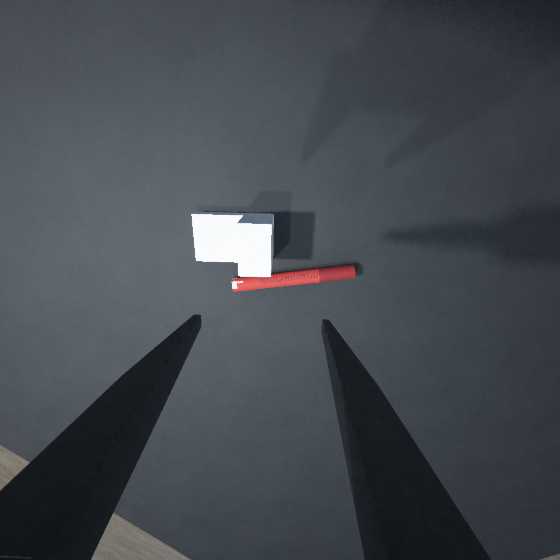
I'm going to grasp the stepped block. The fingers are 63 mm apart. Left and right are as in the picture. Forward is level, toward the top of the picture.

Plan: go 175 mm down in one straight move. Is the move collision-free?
No.
